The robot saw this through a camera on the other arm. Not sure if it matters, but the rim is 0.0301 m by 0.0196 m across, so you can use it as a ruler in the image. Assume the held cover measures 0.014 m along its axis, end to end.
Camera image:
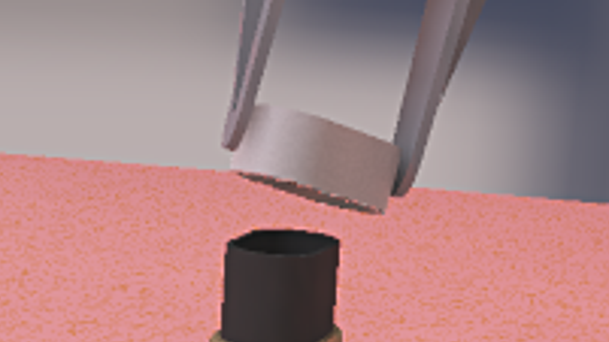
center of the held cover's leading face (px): (307, 193)
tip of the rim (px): (284, 242)
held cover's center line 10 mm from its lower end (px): (319, 147)
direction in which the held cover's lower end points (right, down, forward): [-0.25, 0.97, -0.06]
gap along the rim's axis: 0.0095 m
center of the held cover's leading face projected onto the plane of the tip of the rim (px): (304, 238)
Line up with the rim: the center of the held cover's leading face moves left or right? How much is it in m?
left, 0.0040 m
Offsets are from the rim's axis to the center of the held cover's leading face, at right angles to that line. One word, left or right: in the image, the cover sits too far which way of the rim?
right
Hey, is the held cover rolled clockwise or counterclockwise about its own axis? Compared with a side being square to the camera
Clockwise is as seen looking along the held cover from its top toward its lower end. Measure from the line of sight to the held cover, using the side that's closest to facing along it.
counterclockwise
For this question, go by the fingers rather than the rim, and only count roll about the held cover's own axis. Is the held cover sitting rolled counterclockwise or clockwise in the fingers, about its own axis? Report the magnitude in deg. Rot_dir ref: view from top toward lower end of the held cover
counterclockwise, 20°
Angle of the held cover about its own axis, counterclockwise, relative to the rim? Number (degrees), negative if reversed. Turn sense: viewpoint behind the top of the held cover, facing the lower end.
-41
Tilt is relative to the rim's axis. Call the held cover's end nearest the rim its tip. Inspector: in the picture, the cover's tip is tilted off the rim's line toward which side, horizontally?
Left
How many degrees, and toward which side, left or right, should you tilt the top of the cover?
11 degrees, left
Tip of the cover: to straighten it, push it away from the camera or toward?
Away
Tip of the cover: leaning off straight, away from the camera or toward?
Toward
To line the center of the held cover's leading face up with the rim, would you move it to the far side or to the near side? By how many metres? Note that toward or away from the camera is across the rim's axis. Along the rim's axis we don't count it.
Can't tell exactly from this view: probably between 0.0140 m to the near side and 0.0010 m to the near side. I'd look again from closer, or from another side.
